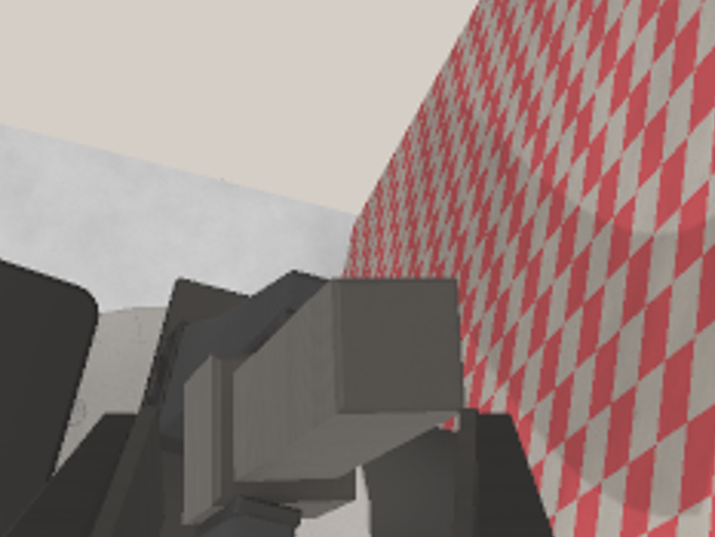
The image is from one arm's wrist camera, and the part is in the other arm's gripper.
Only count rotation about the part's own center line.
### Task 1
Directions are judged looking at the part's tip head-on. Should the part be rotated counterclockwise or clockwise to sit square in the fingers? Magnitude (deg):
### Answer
clockwise, 15 degrees

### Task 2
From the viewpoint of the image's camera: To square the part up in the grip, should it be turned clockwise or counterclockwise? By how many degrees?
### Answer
clockwise, 15 degrees

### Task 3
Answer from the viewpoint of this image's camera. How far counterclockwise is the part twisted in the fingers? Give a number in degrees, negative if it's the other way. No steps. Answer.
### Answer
15
